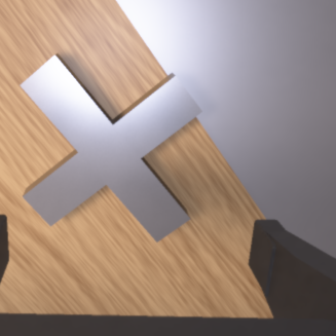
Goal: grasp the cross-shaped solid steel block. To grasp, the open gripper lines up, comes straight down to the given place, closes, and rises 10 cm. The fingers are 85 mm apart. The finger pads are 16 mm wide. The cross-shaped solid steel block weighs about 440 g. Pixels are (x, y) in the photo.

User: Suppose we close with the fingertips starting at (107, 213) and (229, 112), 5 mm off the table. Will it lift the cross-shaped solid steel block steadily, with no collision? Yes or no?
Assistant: Yes
